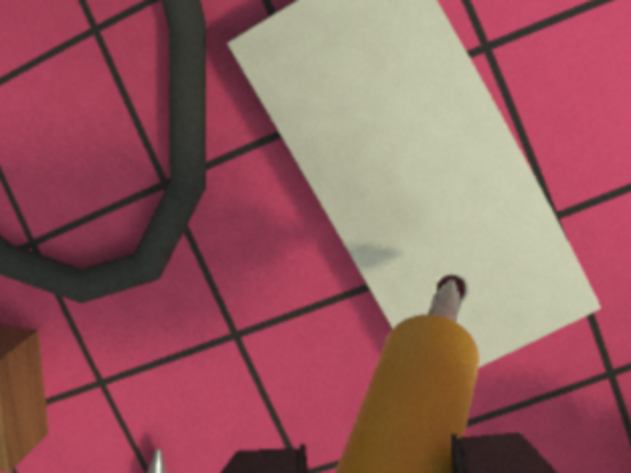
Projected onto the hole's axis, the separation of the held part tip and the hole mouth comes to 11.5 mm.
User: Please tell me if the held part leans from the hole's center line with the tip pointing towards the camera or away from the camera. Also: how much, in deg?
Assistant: 11° towards
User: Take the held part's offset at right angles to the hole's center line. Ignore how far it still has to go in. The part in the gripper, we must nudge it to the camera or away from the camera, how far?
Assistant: Away from the camera, 5 mm.
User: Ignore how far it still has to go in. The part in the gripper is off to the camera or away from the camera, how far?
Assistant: To the camera, 5 mm.
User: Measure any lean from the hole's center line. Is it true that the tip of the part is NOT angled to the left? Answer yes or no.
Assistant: yes
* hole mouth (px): [451, 289]
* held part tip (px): [452, 281]
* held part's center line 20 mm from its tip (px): [431, 355]
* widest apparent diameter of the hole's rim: 30 px
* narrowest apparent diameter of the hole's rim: 29 px
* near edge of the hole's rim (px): [453, 275]
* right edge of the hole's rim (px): [466, 291]
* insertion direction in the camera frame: [0.23, -0.25, 0.94]
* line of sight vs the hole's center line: 18°
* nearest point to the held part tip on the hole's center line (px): [447, 313]
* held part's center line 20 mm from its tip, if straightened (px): [445, 329]
